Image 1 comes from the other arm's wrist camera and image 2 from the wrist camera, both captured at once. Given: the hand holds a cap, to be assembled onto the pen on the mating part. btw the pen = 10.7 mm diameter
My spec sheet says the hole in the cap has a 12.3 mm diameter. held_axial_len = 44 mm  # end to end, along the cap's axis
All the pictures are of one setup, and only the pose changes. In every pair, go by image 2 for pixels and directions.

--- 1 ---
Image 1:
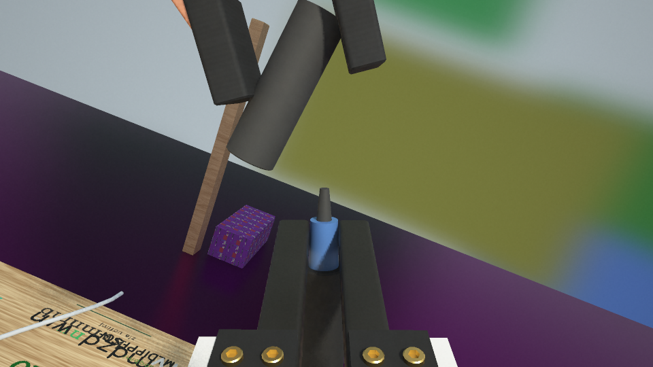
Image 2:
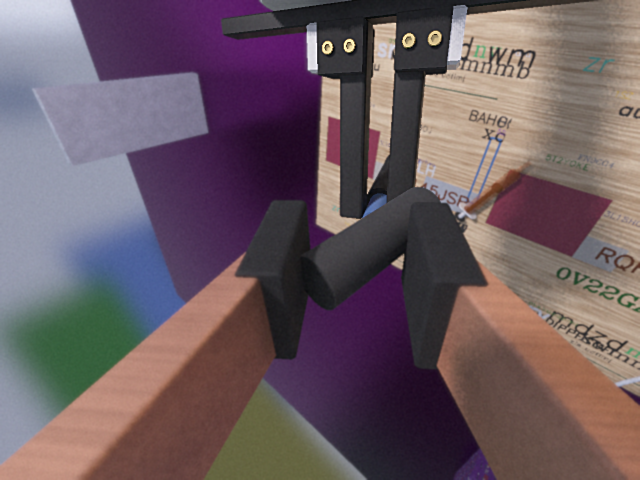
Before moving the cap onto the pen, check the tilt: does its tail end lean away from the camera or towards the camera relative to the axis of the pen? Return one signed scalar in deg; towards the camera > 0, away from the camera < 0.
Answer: -8
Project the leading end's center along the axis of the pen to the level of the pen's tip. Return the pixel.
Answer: (426, 190)

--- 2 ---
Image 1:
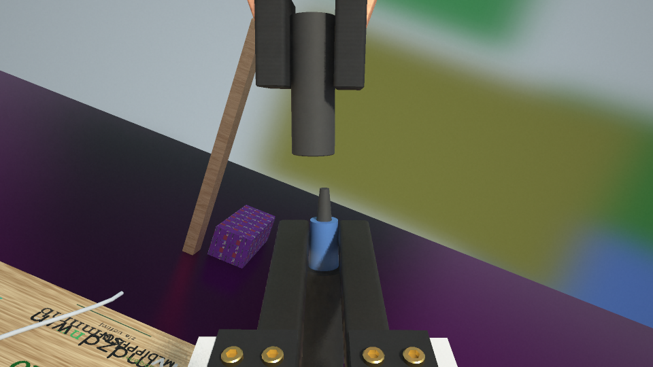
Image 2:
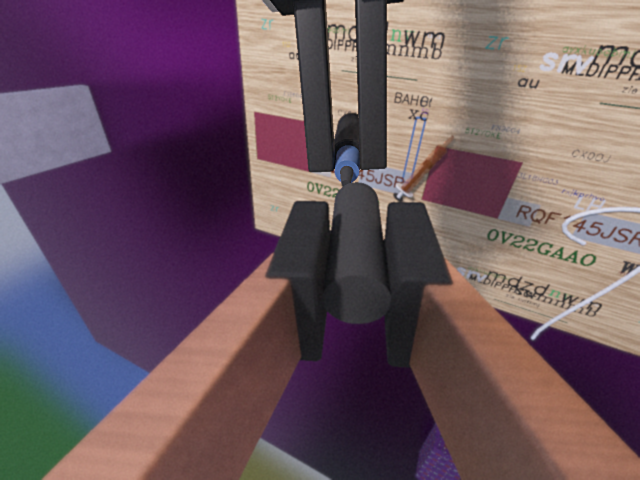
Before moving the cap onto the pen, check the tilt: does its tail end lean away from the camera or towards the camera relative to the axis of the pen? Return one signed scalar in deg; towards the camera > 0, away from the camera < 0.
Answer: 0
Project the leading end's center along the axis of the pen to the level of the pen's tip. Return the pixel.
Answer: (356, 186)

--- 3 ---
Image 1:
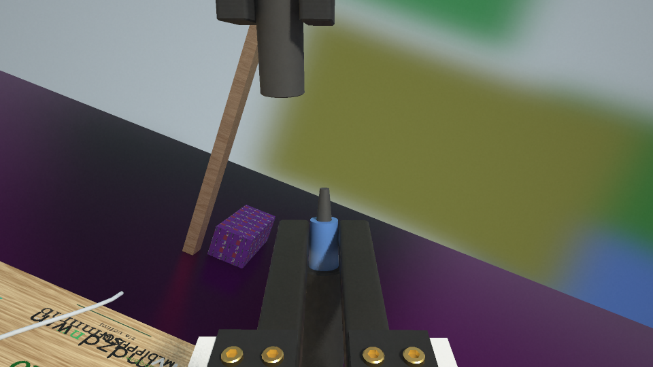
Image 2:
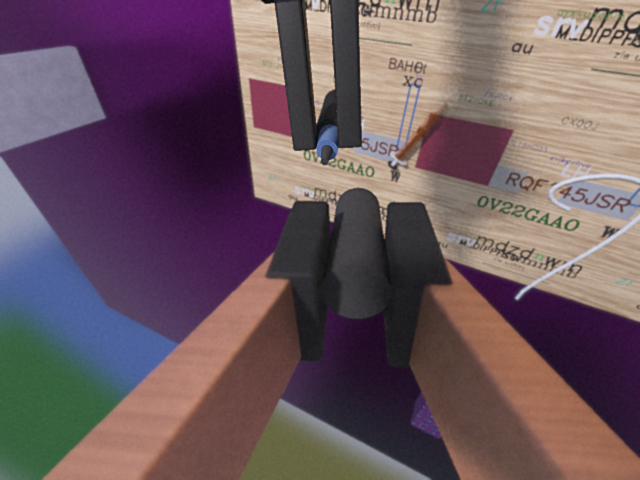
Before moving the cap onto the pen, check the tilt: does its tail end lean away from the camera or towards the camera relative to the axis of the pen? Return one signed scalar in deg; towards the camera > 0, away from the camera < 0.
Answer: +12
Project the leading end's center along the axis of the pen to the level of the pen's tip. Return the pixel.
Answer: (358, 163)

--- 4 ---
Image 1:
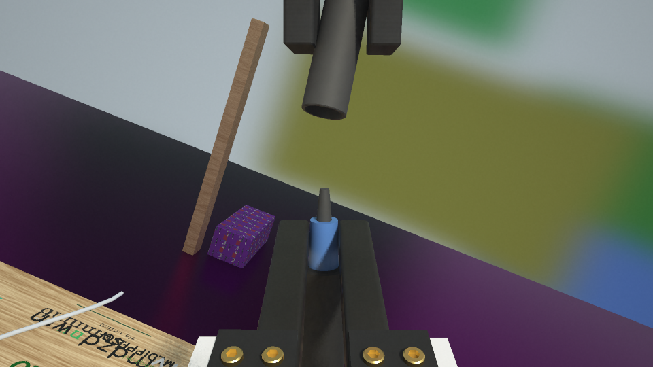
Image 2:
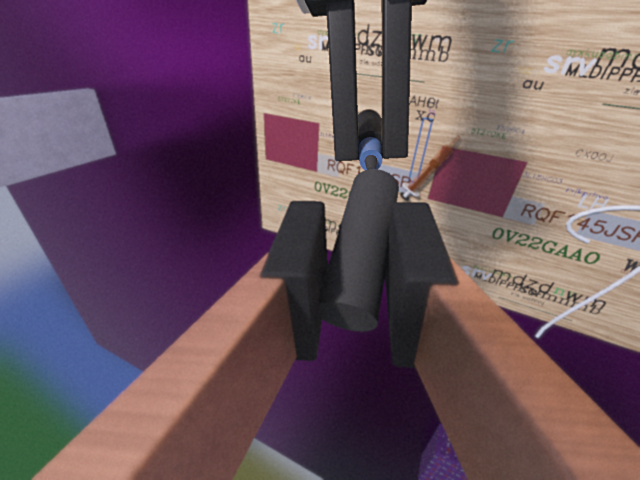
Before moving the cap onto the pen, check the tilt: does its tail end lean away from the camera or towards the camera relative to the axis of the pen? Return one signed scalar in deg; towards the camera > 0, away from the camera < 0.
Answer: -17
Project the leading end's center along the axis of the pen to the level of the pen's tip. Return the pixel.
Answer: (373, 158)
